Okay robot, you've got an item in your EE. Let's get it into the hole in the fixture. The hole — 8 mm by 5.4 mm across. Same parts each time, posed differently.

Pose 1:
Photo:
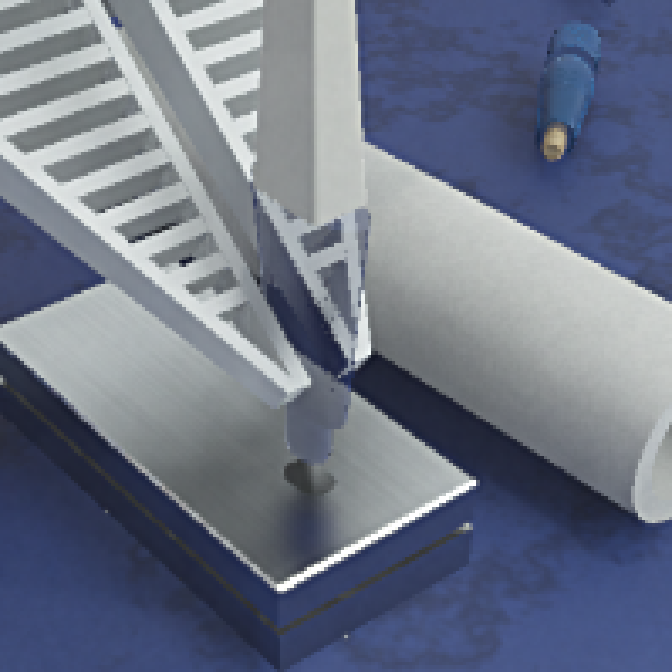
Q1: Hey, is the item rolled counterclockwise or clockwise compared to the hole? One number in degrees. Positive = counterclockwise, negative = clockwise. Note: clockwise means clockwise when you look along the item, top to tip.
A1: 0
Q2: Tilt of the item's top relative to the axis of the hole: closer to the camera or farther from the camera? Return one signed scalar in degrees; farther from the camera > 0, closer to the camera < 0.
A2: 0
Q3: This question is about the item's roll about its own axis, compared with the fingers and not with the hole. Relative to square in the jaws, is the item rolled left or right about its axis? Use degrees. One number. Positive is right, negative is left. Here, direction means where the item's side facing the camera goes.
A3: 0
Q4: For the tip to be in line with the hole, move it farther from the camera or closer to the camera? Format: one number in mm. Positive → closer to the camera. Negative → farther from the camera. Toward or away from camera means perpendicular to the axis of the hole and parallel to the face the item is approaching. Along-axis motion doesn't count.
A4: 0.0

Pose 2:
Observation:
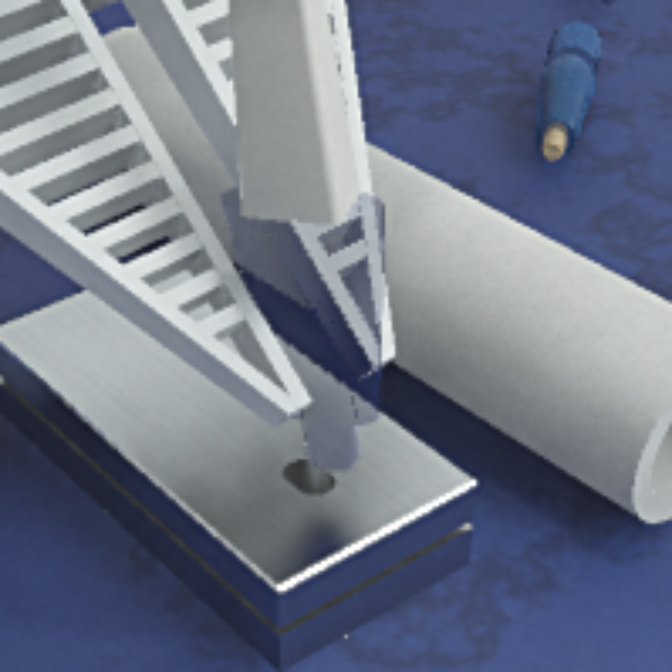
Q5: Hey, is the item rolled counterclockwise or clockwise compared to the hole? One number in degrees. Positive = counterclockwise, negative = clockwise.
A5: +31
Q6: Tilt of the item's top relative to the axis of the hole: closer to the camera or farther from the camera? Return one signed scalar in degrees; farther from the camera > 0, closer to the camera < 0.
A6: 0
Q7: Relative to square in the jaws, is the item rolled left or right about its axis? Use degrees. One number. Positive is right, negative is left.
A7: +31
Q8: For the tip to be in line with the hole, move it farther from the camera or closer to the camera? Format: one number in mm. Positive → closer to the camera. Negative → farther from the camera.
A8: -3.6
